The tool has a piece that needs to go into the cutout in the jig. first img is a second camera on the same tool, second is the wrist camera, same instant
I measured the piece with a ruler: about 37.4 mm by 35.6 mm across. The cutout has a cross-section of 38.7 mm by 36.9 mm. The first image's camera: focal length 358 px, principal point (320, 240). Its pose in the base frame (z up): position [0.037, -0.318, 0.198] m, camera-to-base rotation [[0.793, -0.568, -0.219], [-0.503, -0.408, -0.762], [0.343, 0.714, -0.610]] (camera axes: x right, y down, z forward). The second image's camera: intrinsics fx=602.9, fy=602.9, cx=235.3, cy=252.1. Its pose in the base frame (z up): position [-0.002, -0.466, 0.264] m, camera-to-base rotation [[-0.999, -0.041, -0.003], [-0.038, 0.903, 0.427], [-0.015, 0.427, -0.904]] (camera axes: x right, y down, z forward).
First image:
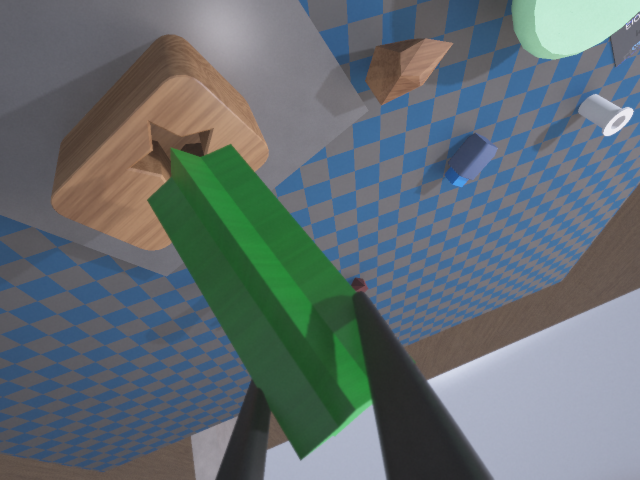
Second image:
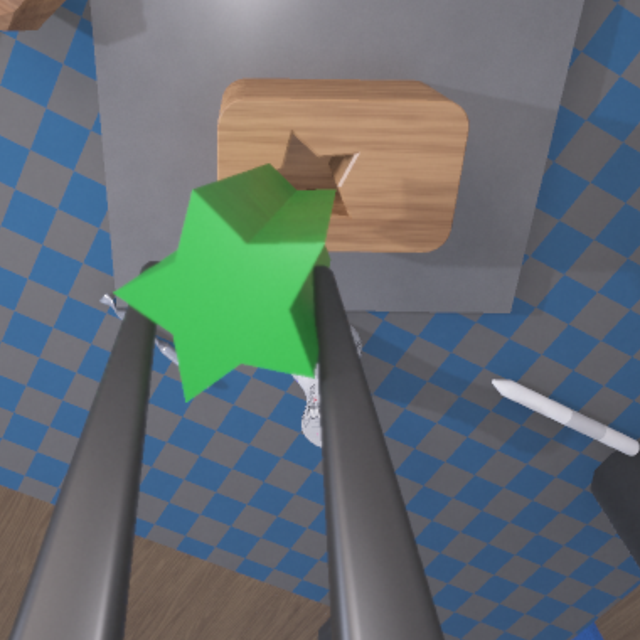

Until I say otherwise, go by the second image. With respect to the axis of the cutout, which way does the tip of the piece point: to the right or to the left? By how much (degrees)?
5.8° right
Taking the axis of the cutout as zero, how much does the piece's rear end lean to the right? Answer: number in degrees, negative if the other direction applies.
-5.8
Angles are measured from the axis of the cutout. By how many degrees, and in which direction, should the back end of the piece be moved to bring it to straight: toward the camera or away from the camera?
16.1°, away from the camera
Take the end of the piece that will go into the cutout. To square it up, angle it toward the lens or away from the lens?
Toward the lens
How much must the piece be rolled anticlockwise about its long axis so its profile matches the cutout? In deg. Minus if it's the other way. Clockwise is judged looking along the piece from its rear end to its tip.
0.7
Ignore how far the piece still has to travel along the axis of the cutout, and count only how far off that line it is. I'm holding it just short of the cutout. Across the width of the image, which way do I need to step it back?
To the right.
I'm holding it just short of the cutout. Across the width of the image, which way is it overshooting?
To the left.
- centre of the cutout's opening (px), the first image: (178, 160)
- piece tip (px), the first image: (197, 180)
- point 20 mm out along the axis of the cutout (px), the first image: (183, 188)
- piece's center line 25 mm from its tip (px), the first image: (227, 222)
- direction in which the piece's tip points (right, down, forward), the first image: [-0.59, -0.68, 0.44]
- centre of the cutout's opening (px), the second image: (307, 186)
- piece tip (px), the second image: (284, 221)
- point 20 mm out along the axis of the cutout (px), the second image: (312, 205)
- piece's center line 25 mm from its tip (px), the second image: (275, 232)
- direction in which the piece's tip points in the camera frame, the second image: [0.18, -0.19, 0.97]
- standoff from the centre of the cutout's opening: 27.1 mm
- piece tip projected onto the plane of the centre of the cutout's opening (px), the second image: (280, 193)
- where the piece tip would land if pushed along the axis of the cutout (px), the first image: (188, 142)
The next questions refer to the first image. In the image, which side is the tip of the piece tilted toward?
Left
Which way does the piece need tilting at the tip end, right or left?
Right
